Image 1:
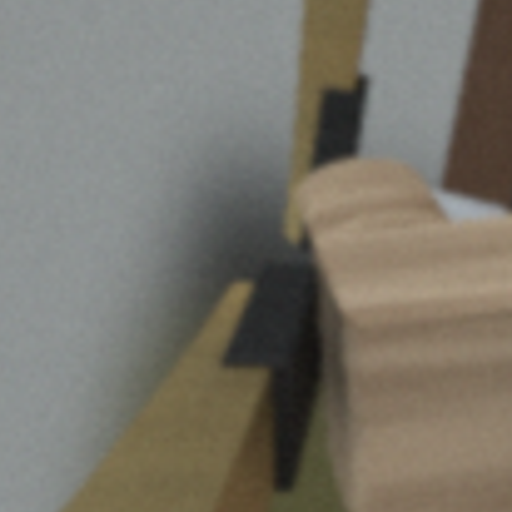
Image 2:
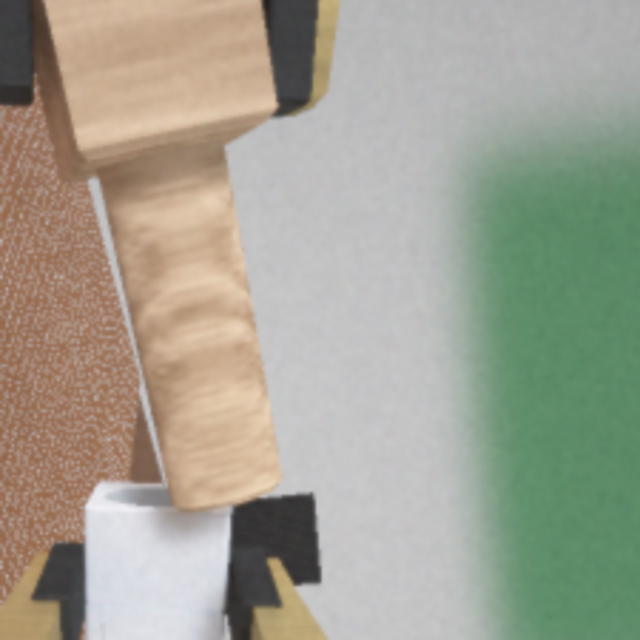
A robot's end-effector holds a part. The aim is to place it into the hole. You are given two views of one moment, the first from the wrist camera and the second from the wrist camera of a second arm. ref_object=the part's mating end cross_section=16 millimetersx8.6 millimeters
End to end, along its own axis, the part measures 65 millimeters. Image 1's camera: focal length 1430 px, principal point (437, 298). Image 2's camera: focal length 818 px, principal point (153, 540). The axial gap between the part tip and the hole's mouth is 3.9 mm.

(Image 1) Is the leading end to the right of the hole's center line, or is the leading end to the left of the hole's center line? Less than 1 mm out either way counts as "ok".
left
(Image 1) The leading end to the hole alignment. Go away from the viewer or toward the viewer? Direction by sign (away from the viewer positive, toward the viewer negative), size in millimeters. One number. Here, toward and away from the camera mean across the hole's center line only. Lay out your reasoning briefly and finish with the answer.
Image 1: leading end at (359, 189), hole at (417, 290)
Image 2: leading end at (228, 499), hole at (160, 496)
Let g be the gap along the axis, d the offset away from image 1's camera, and s the offset to the right in image 1
s ≈ -9.5 mm
In image 1 it looks -11.8 mm out along the axis: 0.34 g + 0.94 d + 0.07 s = -11.8
In image 2 it looks -0.1 mm out along the axis: 0.96 g + 0.29 d = -0.1
Solving: g = 3.9 mm, d = -13.3 mm
Final answer: +13.3
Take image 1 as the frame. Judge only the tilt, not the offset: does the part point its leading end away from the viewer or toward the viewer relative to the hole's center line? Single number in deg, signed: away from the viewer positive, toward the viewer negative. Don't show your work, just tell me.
0
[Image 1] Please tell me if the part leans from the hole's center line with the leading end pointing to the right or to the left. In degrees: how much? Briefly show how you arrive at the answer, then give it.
Leading end at (359, 189)
50 mm back along its center line: (447, 352)
If it were straight, that would be at (319, 335)
The difference has a component of 129.2 px to the right
At about 10.85 px/mm, that's 129.2 / 10.85 = 11.9 mm
Its rear end leans asin(11.9 / 50) = 14° that way, so its leading end points to the left
Final answer: left, 14°
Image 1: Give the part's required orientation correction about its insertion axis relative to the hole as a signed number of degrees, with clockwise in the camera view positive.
18°
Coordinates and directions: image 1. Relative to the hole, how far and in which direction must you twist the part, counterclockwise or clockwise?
Twist it 18° clockwise.
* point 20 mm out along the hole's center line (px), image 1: (411, 347)
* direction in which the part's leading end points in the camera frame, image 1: [-0.21, -0.37, 0.90]
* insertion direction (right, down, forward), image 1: [0.02, -0.34, 0.94]
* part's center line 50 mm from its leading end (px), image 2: (150, 104)
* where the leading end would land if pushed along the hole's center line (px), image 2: (227, 525)
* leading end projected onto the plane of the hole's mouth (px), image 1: (361, 180)
